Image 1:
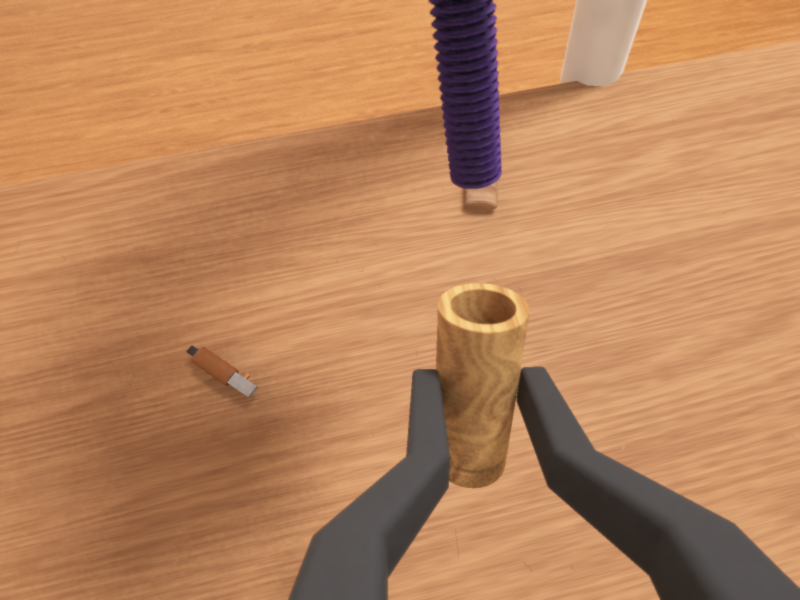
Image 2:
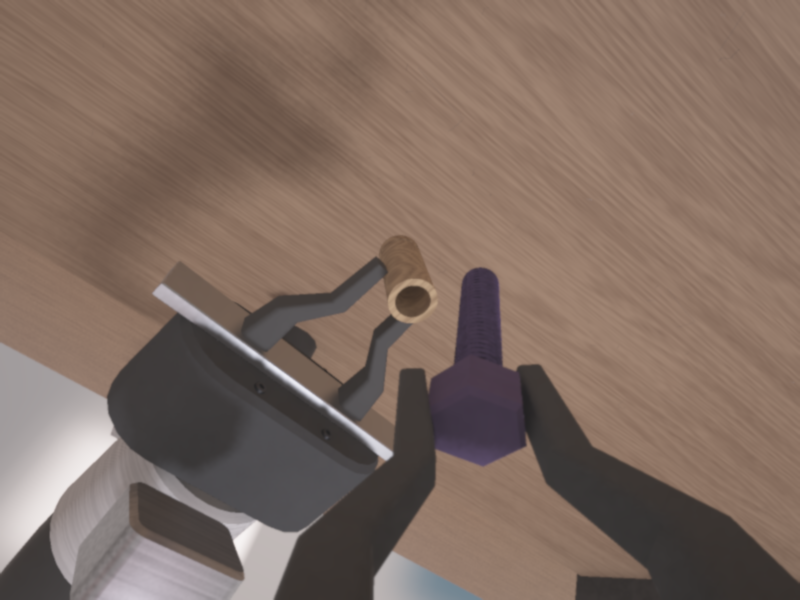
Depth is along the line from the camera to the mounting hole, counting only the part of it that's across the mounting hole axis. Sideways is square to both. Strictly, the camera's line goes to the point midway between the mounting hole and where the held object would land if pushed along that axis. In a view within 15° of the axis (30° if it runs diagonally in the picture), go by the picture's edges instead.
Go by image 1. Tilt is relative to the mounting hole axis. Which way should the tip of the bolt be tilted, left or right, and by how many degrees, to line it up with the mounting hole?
Left, 7 degrees
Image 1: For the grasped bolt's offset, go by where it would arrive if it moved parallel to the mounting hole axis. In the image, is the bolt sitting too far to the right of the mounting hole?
No
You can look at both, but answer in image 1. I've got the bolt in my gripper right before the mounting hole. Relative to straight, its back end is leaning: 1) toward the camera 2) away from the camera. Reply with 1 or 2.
1
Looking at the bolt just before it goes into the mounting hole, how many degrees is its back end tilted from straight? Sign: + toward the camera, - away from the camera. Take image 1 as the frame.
+14°
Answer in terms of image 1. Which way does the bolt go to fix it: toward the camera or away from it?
Toward the camera, 24.4 mm.
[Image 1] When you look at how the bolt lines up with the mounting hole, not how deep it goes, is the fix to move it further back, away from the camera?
No
